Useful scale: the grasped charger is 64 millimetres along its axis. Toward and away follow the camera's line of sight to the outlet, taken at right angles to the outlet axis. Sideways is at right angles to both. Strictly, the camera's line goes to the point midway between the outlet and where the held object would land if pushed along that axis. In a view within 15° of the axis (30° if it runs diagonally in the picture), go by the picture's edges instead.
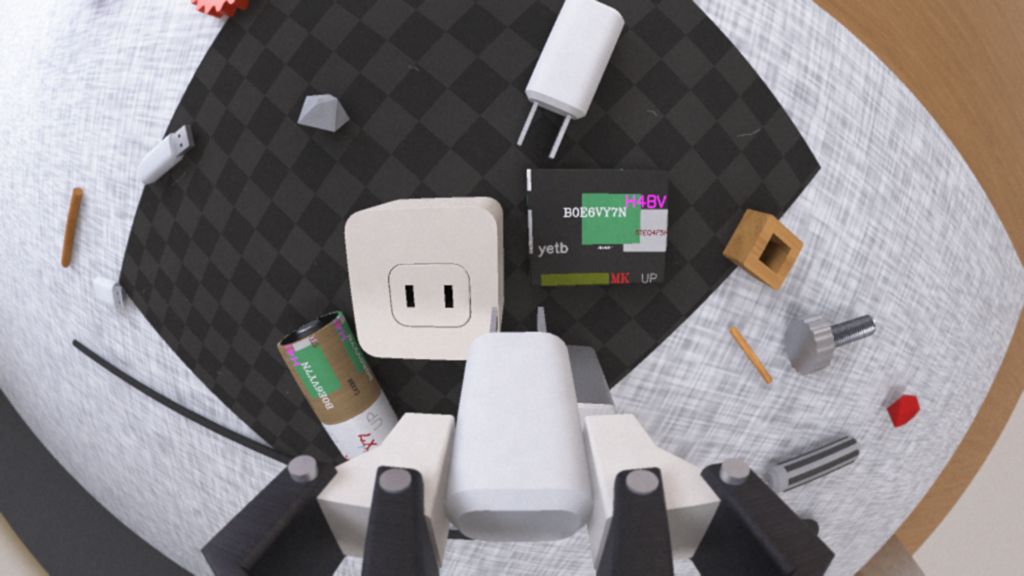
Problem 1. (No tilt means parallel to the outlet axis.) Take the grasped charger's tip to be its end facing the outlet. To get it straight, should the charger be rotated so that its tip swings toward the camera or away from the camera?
Away from the camera

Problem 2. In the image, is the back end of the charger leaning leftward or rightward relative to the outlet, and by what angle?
Rightward, 4.0°

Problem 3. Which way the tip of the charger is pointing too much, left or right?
It points too much to the left.

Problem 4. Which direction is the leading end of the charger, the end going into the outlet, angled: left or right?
left

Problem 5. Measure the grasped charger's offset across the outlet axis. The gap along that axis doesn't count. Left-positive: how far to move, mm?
26.8 mm
